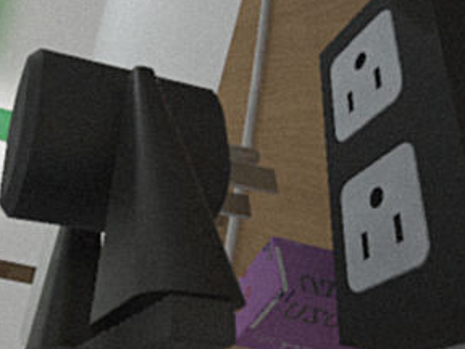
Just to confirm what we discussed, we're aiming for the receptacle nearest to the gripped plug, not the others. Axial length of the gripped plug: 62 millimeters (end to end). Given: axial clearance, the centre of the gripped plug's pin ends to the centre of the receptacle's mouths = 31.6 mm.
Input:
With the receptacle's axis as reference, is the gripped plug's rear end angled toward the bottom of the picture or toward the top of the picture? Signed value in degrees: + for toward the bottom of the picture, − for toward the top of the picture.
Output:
3
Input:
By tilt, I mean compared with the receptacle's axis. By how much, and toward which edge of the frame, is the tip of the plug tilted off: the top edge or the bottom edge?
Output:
3° toward the top edge
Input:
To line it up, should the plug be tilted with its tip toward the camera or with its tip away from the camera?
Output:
Tilt it 5° with its tip toward the camera.
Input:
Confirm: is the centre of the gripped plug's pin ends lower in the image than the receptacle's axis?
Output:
No
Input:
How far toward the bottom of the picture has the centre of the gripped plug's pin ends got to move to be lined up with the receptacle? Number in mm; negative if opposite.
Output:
2.2
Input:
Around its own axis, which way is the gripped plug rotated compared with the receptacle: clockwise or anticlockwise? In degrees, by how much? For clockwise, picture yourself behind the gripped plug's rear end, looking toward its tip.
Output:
Anticlockwise, 6 degrees
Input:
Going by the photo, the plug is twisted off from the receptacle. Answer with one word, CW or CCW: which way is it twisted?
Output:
CCW
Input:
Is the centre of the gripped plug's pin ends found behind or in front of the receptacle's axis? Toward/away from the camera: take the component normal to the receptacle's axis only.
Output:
Behind
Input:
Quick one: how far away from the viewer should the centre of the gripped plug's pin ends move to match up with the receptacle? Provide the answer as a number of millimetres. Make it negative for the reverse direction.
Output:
-5.8
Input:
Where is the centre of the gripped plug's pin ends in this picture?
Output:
(259, 177)
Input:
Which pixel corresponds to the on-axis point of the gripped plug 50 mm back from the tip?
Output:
(65, 139)
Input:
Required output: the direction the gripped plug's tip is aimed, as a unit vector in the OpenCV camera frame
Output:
[0.93, 0.19, 0.30]
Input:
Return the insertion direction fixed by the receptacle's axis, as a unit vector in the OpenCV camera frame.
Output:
[0.94, 0.25, 0.21]
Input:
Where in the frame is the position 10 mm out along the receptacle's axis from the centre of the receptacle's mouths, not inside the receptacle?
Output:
(344, 209)
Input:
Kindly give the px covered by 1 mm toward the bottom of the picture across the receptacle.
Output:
4.0
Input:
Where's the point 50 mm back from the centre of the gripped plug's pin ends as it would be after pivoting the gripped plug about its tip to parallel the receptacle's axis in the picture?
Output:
(66, 126)
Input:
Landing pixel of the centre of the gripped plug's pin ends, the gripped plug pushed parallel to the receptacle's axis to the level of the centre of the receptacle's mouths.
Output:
(367, 206)
